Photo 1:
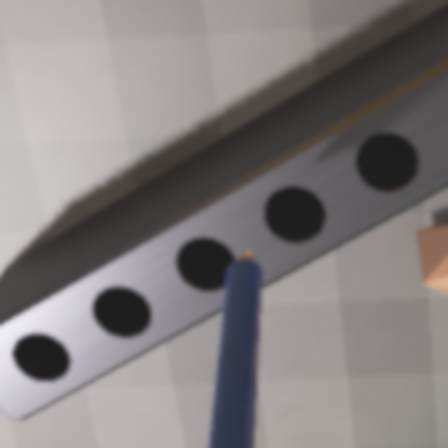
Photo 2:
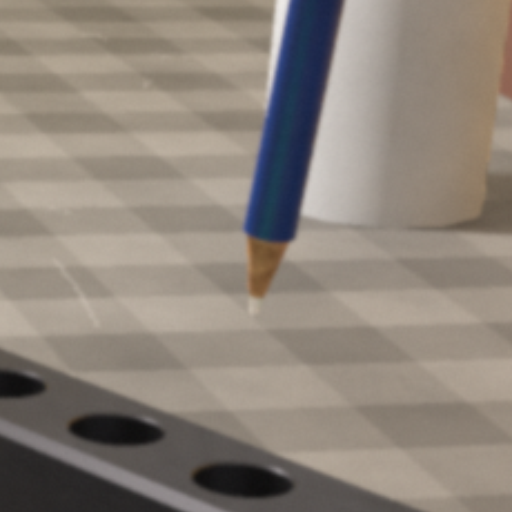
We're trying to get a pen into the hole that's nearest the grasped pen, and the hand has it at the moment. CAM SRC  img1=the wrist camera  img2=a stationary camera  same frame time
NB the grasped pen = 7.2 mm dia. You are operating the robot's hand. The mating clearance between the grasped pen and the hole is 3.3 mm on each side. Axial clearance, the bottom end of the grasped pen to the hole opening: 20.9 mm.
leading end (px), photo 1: x=247, y=250
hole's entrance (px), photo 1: x=294, y=215
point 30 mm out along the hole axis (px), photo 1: x=280, y=278
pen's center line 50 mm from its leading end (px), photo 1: x=238, y=364
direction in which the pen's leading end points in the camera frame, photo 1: [-0.10, -0.46, 0.88]
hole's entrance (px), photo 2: x=242, y=479
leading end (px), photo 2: x=252, y=315
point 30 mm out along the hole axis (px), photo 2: x=265, y=267
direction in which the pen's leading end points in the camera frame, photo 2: [-0.11, 0.86, 0.50]
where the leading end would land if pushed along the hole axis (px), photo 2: x=237, y=459
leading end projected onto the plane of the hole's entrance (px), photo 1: x=259, y=208

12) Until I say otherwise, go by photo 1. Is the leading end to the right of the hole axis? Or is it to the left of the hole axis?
left

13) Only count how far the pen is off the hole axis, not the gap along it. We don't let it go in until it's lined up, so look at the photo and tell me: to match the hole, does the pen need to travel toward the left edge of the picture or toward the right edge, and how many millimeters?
Toward the right edge, 8.0 mm

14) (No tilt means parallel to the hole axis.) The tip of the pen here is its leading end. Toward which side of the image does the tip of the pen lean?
Left

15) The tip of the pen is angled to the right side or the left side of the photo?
It is angled to the left side.

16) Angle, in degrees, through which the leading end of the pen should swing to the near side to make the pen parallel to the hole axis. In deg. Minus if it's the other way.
5

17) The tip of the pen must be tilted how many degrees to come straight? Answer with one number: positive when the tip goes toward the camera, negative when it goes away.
+5°

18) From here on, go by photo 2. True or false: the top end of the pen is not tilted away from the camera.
True

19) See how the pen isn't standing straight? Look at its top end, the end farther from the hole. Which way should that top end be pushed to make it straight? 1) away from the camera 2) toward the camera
1
